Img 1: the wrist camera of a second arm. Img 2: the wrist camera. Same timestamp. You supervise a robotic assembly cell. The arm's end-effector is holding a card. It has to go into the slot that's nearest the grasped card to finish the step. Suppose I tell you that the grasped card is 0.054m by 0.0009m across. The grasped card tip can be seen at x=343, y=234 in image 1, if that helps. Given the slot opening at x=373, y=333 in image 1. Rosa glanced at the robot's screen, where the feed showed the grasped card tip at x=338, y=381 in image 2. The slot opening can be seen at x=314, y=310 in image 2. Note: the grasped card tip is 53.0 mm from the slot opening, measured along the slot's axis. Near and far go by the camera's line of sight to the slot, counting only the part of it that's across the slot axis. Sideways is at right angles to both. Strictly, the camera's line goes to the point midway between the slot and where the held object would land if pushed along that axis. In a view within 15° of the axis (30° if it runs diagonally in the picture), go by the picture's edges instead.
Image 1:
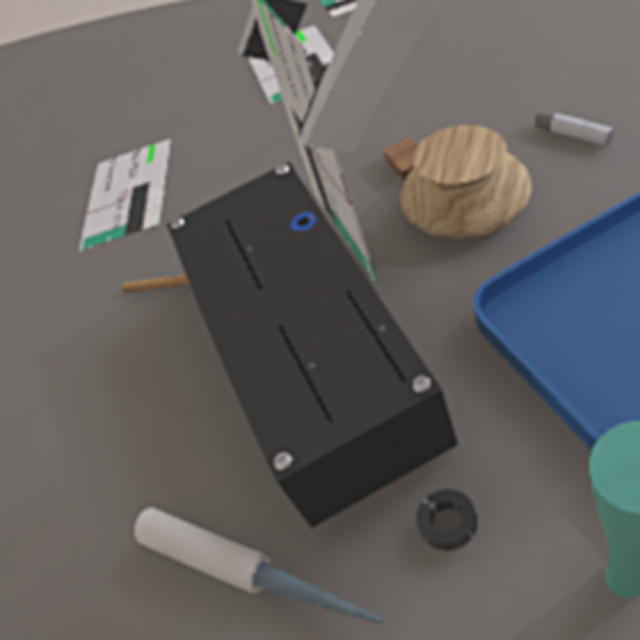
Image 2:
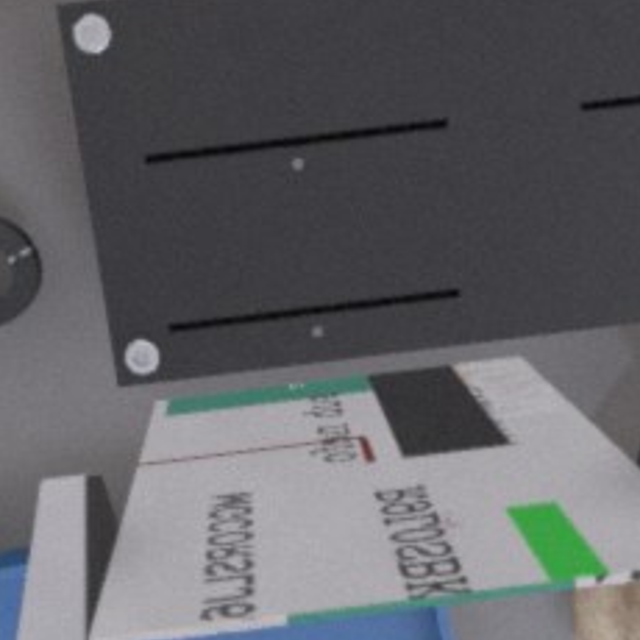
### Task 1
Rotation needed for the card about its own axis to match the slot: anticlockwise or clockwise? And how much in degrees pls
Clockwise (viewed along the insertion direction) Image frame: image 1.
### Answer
0°
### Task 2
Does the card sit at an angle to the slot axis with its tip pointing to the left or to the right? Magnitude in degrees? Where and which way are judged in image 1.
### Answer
0°
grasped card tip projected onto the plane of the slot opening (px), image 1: x=377, y=330
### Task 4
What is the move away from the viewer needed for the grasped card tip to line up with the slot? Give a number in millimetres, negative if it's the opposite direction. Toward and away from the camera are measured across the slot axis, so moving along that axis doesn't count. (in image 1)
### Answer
-1
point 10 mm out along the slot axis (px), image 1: x=367, y=317
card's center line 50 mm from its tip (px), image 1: x=305, y=116
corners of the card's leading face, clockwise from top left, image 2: x=165, y=399, x=510, y=357, x=511, y=363, x=166, y=405
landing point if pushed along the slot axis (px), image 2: x=318, y=320
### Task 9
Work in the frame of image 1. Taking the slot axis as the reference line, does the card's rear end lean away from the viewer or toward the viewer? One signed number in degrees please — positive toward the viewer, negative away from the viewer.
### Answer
0
